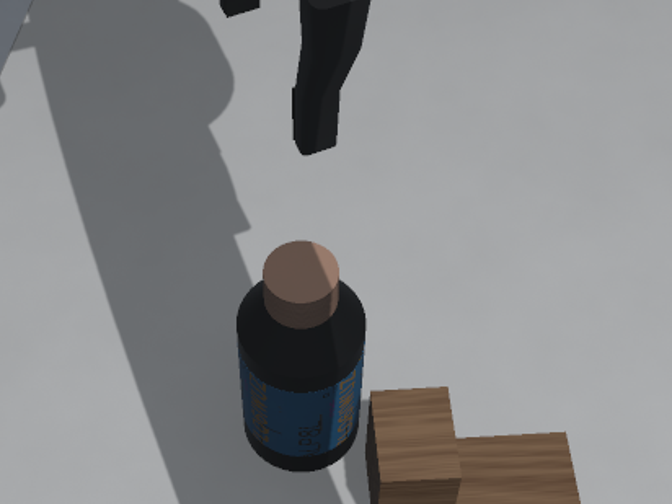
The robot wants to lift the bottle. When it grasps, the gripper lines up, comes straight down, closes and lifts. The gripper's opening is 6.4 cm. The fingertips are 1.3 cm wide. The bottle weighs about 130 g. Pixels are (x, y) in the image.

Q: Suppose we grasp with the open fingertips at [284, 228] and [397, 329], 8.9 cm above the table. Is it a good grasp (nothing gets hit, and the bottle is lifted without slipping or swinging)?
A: No
